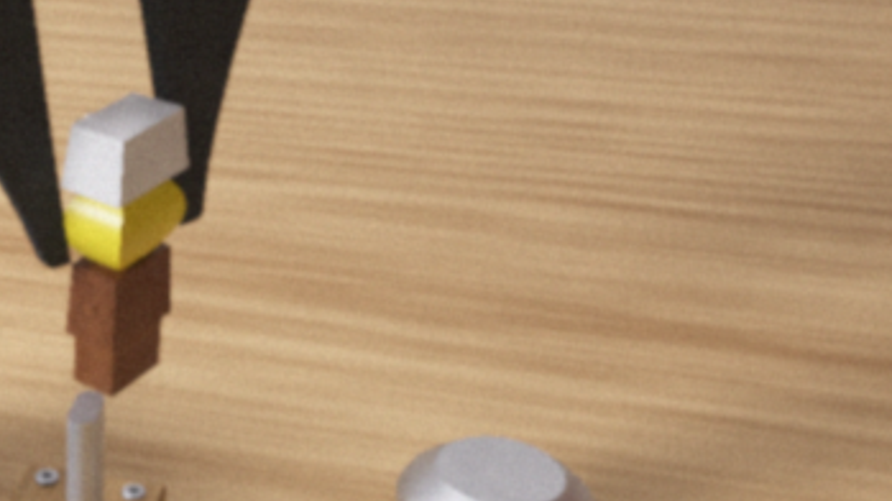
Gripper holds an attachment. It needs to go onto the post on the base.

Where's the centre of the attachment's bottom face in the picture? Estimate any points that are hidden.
[116, 372]
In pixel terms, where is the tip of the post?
[86, 406]
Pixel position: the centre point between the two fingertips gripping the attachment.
[121, 241]
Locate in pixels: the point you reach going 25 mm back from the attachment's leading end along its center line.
[121, 259]
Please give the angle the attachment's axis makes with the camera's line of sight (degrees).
55.8
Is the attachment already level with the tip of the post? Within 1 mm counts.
Yes
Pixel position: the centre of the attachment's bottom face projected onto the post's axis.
[86, 405]
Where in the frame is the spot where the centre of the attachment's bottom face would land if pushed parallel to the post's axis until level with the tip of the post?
[116, 373]
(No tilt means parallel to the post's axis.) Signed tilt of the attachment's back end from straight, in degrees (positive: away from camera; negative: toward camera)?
-1.9°
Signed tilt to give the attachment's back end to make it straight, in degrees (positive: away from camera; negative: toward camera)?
+1.9°
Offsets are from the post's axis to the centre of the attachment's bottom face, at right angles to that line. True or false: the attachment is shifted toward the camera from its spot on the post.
False
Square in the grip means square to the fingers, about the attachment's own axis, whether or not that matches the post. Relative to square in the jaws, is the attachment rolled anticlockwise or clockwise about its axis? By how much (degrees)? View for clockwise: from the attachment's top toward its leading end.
25.8° anticlockwise
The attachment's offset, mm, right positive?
5.6 mm
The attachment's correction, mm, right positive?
-5.6 mm
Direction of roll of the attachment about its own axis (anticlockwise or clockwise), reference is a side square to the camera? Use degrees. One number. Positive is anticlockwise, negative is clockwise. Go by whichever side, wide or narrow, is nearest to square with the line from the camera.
-35.2
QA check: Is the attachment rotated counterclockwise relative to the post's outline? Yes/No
No
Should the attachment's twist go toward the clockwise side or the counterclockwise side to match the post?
counterclockwise
